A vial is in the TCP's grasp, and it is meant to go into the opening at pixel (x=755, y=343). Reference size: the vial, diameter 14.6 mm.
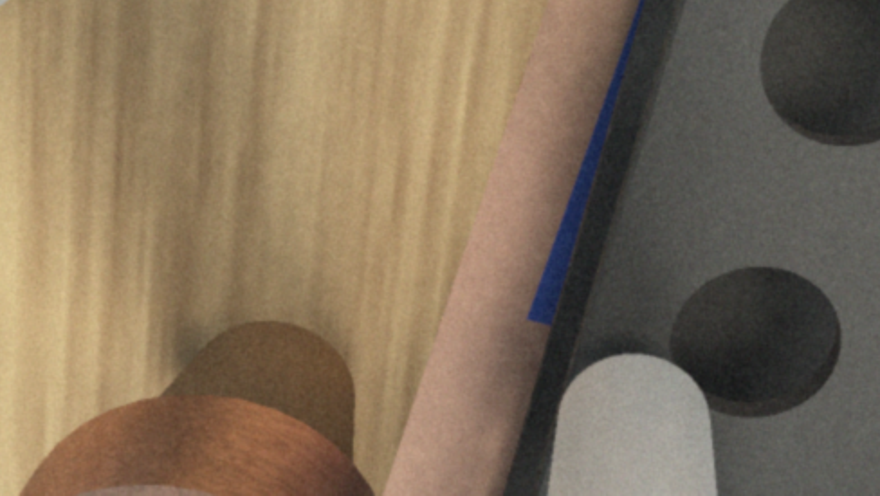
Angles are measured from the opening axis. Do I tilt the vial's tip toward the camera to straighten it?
Yes.

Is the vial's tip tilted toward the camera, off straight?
No.

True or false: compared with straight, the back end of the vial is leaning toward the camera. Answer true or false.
true

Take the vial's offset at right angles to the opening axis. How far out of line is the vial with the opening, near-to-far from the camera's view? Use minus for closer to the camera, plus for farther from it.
+2.1 mm

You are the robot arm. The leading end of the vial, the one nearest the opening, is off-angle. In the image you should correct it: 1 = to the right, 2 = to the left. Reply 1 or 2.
2

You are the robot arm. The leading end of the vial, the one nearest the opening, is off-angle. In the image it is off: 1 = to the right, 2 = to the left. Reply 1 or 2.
1

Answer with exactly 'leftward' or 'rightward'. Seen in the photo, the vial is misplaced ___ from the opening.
leftward
